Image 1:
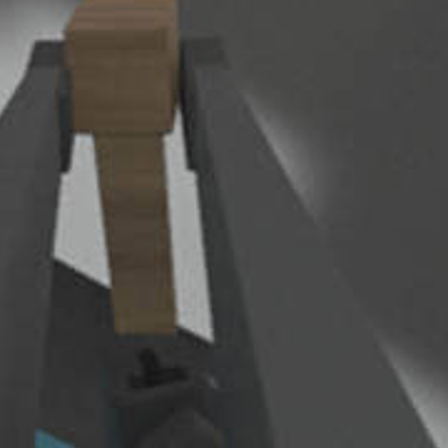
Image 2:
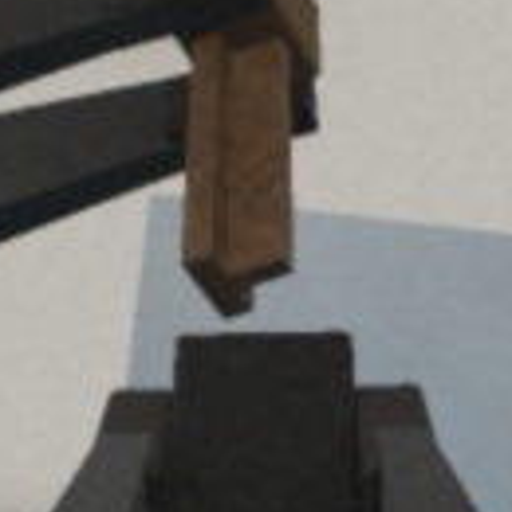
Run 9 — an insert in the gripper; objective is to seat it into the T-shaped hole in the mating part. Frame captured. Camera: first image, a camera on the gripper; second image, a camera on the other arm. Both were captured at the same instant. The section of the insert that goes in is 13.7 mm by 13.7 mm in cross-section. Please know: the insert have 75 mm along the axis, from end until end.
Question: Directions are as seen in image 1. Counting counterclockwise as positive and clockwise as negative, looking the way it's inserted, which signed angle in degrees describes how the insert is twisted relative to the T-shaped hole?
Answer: -24°
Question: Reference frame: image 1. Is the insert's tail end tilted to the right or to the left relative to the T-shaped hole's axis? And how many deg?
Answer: left, 3°
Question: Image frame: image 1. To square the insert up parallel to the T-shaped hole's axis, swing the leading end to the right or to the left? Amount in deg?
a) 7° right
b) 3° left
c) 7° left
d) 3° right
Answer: b
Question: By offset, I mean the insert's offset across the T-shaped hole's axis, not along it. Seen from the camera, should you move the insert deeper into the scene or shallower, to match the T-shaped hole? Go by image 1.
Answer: Deeper
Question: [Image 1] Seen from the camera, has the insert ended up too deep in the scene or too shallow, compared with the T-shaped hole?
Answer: Too shallow
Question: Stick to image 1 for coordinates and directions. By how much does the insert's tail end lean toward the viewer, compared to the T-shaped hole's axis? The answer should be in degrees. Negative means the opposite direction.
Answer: 1
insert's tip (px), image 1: (149, 315)
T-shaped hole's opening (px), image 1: (151, 366)
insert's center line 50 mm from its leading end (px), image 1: (131, 123)
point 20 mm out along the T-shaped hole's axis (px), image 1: (150, 303)
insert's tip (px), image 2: (245, 281)
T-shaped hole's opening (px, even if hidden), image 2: (265, 382)
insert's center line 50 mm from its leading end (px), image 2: (247, 64)
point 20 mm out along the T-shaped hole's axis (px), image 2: (264, 267)
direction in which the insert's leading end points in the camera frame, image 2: [0.04, 0.78, -0.62]
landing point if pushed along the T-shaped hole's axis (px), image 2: (244, 387)
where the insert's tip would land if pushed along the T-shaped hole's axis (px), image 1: (151, 374)
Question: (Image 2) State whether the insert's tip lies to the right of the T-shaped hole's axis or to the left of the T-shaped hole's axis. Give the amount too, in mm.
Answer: left, 3 mm
